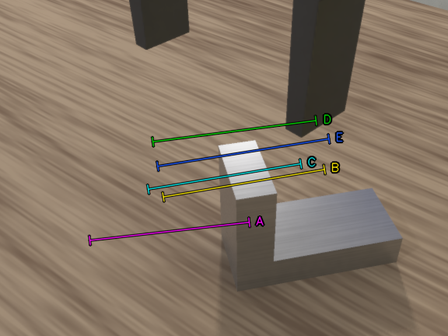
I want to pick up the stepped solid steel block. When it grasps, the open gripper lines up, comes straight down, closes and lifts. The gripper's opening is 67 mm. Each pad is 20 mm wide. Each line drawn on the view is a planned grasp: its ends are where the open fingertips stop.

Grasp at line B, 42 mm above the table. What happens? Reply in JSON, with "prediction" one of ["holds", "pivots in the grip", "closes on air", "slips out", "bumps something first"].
{"prediction": "holds"}
